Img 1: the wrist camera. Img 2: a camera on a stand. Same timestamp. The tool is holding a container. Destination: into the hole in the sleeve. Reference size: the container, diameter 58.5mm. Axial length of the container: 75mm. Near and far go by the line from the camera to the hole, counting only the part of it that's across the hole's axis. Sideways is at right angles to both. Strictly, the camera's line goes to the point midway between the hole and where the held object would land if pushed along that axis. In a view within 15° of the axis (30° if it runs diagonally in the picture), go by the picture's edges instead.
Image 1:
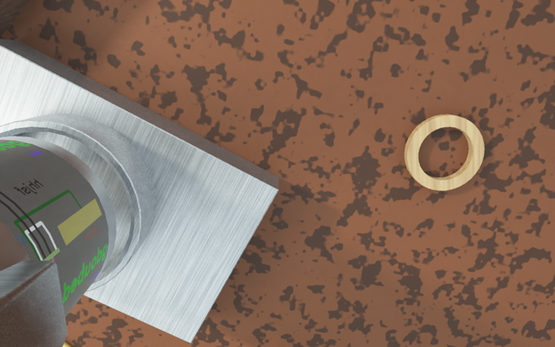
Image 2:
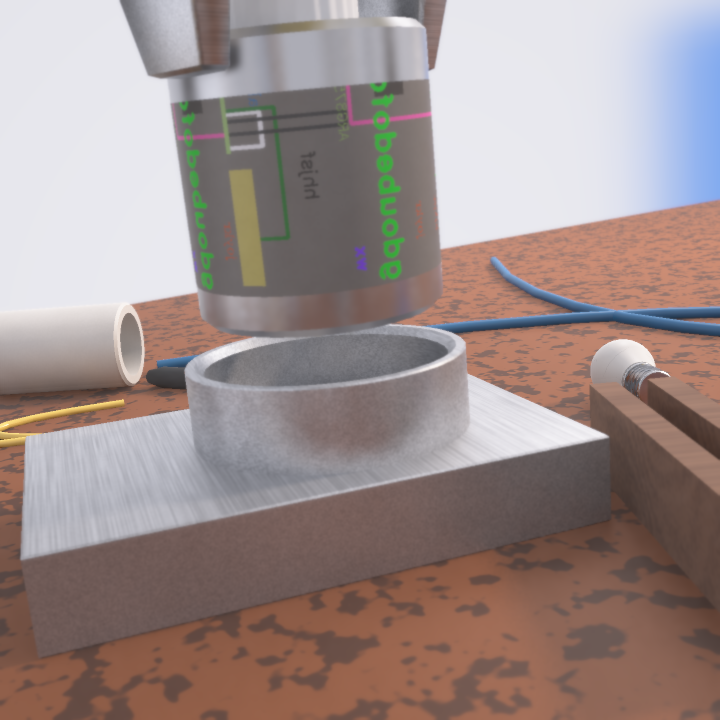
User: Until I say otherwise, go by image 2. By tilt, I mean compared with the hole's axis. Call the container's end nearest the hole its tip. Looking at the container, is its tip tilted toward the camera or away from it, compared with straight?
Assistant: away

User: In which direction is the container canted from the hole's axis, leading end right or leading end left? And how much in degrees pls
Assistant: 1° right

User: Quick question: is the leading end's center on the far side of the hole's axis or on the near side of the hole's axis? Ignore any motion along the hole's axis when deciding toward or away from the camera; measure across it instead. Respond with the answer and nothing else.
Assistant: near side

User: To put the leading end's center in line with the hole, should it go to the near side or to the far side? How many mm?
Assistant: 2.0 mm to the far side
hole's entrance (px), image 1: (47, 213)
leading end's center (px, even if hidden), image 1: (31, 220)
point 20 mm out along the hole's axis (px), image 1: (12, 235)
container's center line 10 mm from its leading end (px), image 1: (13, 231)
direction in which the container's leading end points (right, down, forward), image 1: [-0.05, -0.23, 0.97]
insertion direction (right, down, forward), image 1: [0.00, -0.26, 0.96]
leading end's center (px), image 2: (323, 307)
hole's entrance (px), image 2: (325, 352)
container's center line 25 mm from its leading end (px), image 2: (312, 204)
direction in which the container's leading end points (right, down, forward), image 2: [0.09, 0.96, 0.28]
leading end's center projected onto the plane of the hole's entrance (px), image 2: (327, 353)
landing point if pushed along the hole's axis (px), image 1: (49, 208)

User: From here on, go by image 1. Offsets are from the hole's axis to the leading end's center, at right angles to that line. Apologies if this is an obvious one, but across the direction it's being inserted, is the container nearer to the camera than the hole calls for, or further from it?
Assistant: nearer

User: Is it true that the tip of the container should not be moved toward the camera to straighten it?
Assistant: No
